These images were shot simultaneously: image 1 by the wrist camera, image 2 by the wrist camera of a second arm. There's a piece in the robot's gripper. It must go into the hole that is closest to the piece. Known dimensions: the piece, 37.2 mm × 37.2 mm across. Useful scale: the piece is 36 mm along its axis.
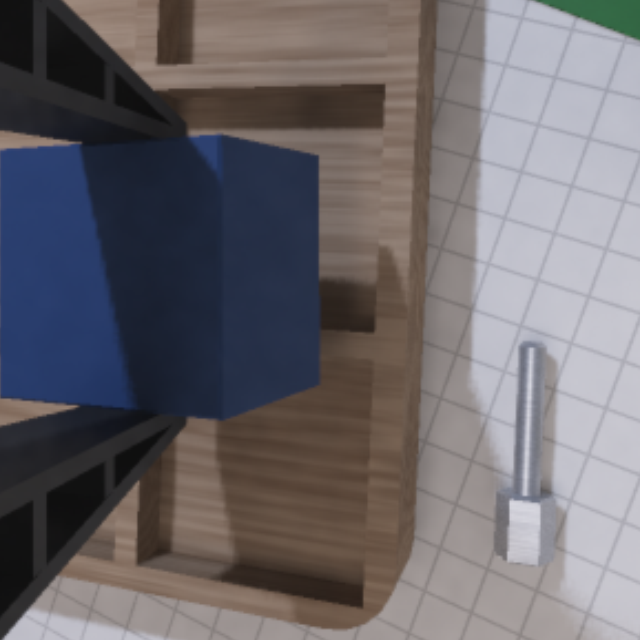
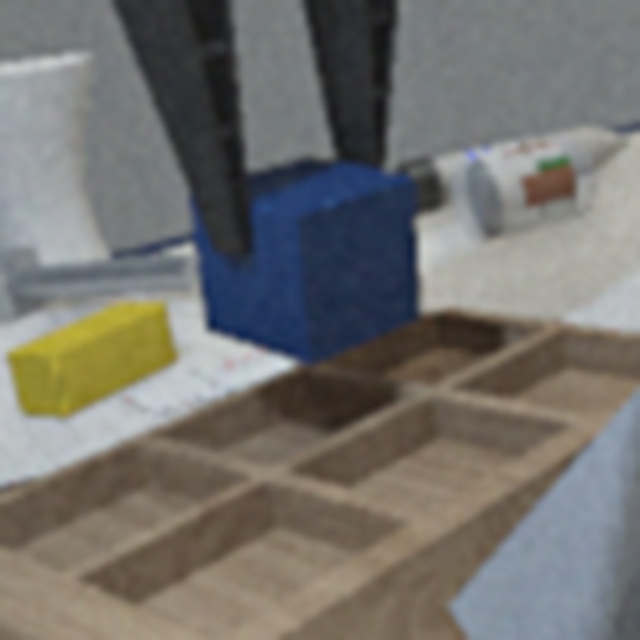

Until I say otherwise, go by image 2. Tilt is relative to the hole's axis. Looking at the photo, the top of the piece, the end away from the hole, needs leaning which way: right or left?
left
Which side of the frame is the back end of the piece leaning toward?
Right
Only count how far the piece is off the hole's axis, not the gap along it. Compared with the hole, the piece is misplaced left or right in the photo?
Right
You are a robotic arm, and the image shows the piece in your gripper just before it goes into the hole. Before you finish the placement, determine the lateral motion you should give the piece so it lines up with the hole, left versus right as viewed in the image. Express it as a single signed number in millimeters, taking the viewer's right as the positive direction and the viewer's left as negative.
-10.5 mm
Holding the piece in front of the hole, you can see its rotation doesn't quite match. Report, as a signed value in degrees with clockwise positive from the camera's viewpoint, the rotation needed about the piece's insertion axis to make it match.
+2 degrees
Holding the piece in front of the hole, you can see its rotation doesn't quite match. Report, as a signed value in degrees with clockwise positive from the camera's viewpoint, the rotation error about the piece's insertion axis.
-2 degrees
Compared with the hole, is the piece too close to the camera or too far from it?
Too far
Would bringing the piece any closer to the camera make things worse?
No
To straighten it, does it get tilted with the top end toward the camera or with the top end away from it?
Top away
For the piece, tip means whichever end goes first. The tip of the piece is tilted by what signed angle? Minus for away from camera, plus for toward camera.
-5°
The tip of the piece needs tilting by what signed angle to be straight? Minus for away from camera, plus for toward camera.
+5°
